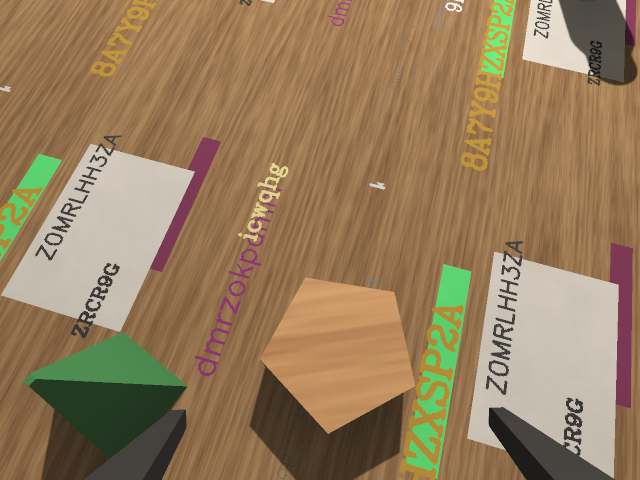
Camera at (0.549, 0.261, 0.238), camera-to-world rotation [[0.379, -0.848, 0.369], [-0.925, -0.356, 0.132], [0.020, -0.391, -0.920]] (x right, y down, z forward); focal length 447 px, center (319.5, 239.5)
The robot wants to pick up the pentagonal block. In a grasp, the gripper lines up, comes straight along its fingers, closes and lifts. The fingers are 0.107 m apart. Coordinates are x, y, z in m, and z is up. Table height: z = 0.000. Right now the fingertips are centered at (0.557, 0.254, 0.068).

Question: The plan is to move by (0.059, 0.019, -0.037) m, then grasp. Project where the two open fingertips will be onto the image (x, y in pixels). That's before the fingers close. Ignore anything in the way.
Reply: (230, 281) and (451, 281)

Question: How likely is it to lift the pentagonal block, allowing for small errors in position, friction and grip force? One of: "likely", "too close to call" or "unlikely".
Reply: unlikely

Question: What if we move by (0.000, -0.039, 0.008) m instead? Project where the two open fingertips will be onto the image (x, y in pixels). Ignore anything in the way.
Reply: (287, 466) and (614, 463)

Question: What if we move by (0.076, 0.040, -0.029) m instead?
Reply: (203, 230) and (423, 230)

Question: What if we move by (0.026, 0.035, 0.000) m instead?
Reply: (139, 313) and (417, 313)

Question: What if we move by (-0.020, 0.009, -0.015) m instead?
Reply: (148, 463) and (437, 460)

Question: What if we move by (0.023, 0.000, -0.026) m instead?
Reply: (229, 364) and (479, 362)
